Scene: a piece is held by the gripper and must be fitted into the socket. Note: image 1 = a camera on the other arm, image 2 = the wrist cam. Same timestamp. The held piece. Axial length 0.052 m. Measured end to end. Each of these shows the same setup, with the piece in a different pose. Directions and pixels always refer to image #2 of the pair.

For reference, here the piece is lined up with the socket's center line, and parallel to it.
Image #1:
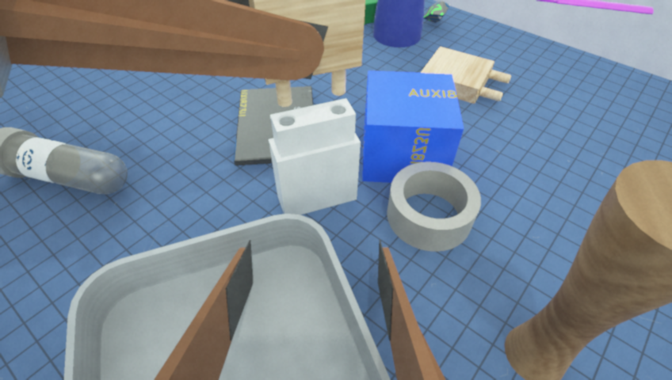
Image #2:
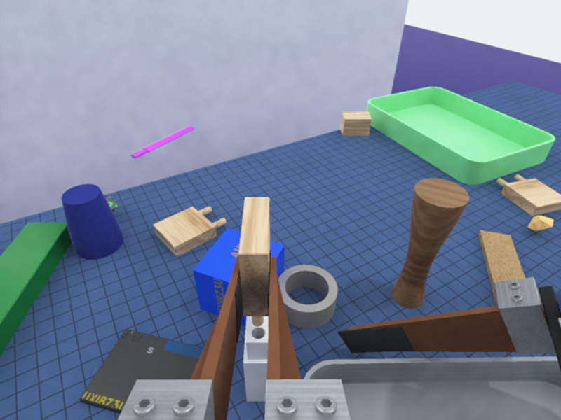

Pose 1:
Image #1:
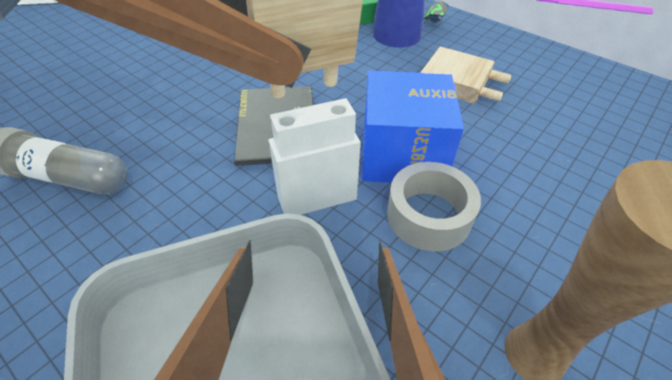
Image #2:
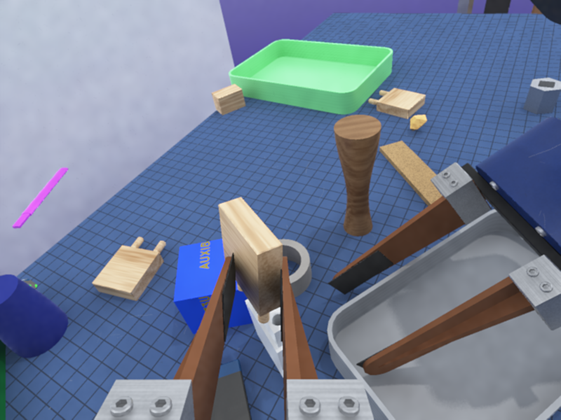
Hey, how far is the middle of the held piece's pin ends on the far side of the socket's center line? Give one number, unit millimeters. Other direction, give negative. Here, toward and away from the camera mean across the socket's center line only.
-2.5
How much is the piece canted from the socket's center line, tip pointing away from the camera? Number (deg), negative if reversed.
-3
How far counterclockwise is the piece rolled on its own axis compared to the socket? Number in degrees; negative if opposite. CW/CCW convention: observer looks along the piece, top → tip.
1
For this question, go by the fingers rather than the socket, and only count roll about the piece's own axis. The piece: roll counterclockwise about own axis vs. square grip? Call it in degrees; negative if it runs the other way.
30
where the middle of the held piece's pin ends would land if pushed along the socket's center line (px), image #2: x=255, y=311

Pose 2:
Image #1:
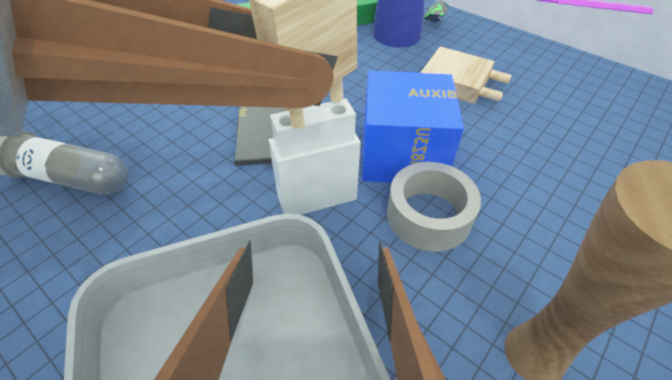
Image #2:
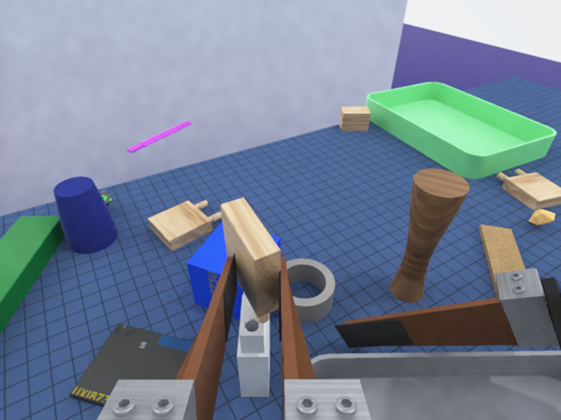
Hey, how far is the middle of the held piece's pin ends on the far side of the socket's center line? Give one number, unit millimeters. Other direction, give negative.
2.2
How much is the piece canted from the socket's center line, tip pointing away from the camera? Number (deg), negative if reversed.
3
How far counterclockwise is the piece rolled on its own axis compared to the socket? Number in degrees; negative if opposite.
27
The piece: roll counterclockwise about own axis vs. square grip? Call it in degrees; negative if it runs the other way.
27
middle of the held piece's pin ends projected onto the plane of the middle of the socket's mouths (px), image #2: x=253, y=302

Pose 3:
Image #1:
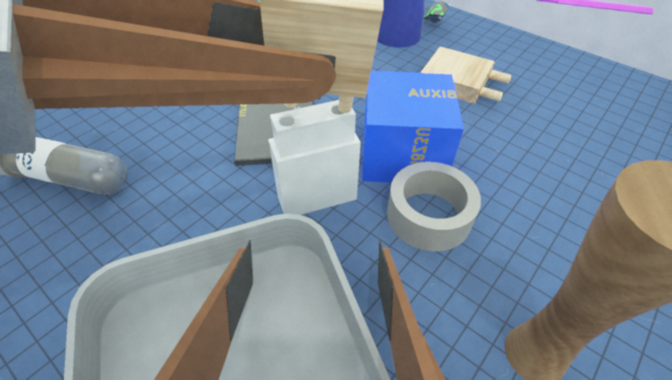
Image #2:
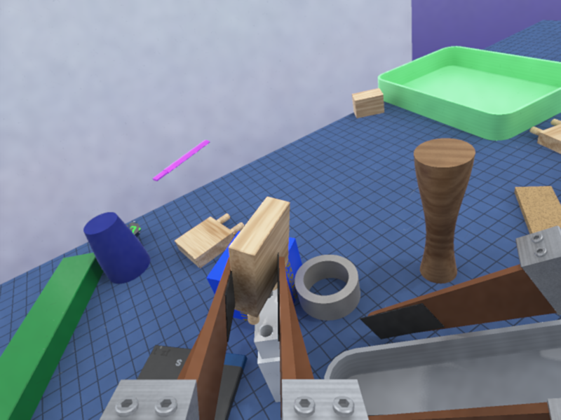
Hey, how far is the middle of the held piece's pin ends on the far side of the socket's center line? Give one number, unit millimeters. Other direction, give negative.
2.5
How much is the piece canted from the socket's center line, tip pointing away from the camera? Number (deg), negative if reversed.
5
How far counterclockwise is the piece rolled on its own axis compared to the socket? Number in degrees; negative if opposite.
-23
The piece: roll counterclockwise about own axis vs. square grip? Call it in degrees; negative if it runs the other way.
-23
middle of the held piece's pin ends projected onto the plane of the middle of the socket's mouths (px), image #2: x=265, y=306

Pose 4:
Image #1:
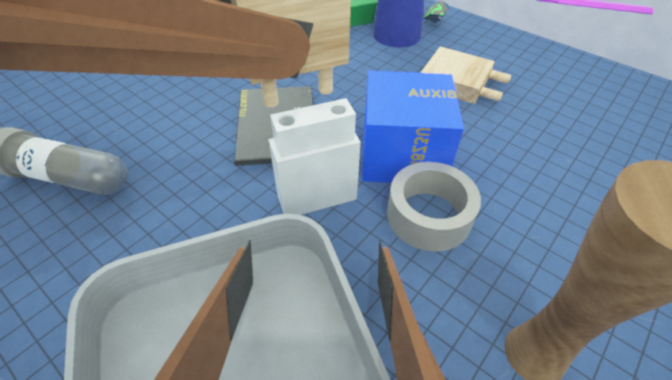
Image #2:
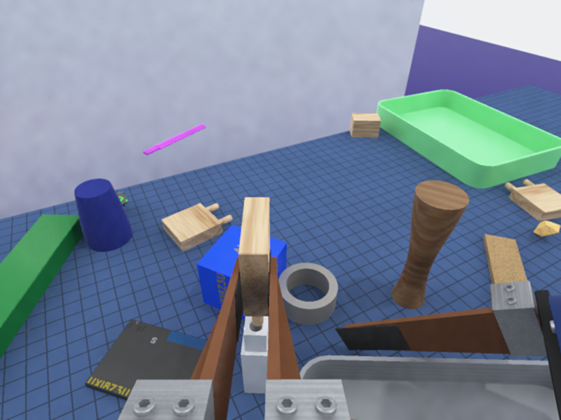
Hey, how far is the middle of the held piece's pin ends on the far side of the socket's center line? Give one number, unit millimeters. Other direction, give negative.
-5.7
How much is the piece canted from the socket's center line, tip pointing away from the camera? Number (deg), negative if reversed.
0
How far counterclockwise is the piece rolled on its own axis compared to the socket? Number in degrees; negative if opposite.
2
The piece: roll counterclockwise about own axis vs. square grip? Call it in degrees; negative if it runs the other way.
0
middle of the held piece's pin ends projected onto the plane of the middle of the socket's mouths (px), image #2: x=259, y=316

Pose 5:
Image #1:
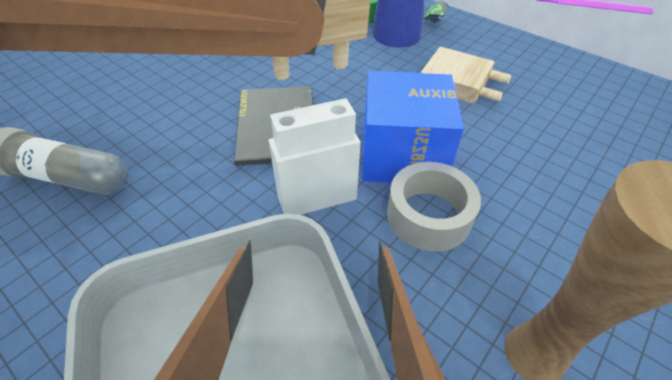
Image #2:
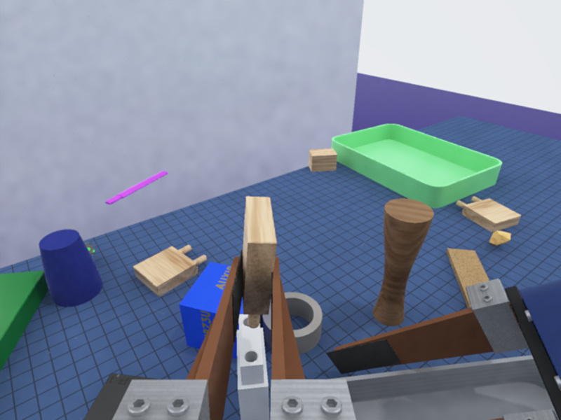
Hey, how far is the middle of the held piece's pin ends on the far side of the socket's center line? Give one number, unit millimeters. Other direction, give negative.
-0.4
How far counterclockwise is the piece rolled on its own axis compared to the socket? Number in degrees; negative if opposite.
-1
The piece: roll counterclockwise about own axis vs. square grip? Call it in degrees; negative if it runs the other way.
5
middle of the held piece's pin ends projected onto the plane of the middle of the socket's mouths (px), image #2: x=254, y=337
